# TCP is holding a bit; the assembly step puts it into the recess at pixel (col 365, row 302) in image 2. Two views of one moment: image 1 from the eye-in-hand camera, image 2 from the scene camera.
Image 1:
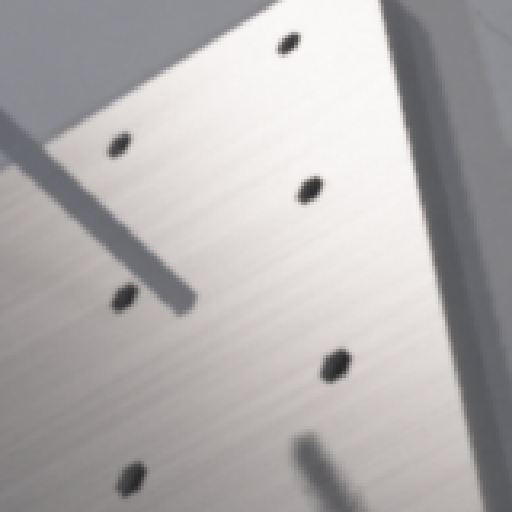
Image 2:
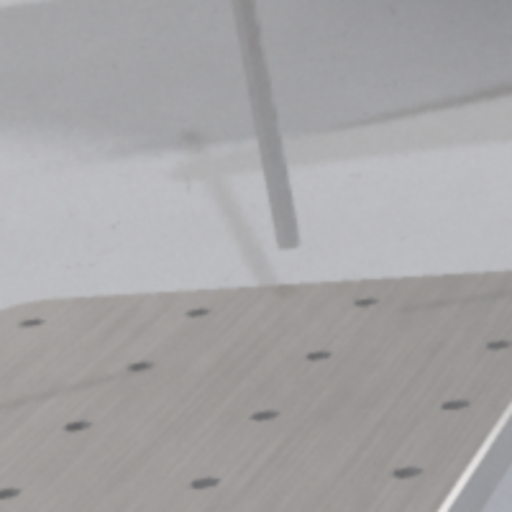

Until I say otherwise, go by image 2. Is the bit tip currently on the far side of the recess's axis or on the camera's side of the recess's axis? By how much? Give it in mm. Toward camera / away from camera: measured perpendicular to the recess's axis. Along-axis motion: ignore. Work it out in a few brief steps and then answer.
Image 2: tip at (289, 247), recess at (365, 302)
Image 1: tip at (186, 304), recess at (335, 365)
Let g be the gap along the axis, d the offset away from image 2's camera, and s the offset to the right in image 2
s ≈ -8.8 mm
In image 2 it looks 8.6 mm out along the axis: 0.97 g + 0.25 d = 8.6
In image 1 it looks 5.3 mm across the axis (down is positive): -0.98 d + 0.2 s = 5.3
Solving: g = 10.7 mm, d = -7.2 mm
Answer: Camera's side, 7.2 mm
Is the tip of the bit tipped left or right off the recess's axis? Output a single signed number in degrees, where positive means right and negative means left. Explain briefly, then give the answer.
Tip at (289, 247)
30 mm back along its center line: (247, 20)
If it were straight, that would be at (251, 20)
The difference has a component of 4.6 px left
At about 7.87 px/mm, that's 4.6 / 7.87 = 0.6 mm
Its rear end leans asin(0.6 / 30) = 1° that way, so its tip points right
Answer: +1
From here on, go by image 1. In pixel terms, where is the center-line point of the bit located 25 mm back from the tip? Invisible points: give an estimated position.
(24, 152)
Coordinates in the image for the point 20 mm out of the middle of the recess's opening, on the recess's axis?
(214, 254)
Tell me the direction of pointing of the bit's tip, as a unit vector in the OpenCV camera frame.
[0.53, 0.68, 0.51]
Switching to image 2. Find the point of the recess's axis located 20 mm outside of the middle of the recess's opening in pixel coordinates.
(342, 158)
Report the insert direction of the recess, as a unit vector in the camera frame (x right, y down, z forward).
[0.09, 0.92, 0.39]
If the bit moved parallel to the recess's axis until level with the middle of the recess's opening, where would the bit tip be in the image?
(302, 325)
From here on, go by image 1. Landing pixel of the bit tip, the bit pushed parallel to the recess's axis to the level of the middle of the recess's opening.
(250, 360)
